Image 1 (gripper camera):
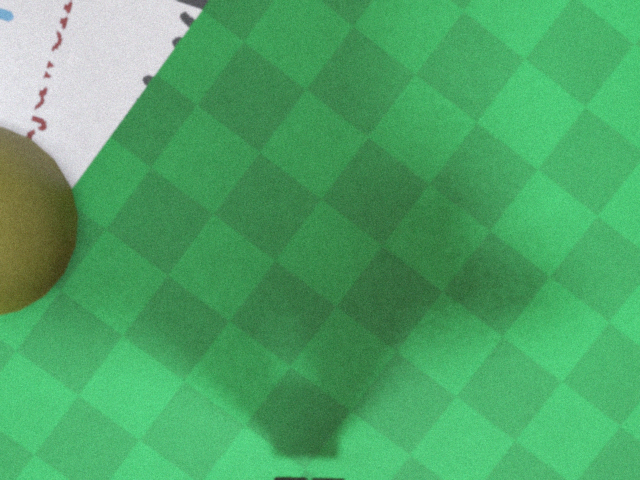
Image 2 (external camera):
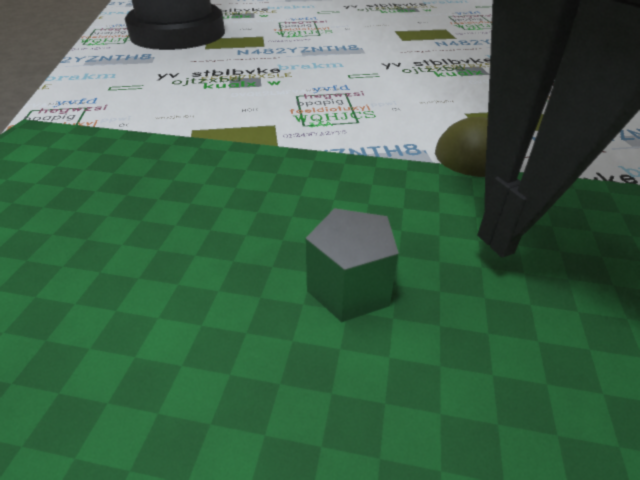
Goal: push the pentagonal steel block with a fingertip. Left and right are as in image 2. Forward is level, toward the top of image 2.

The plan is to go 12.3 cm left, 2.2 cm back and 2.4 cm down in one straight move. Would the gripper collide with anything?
Yes
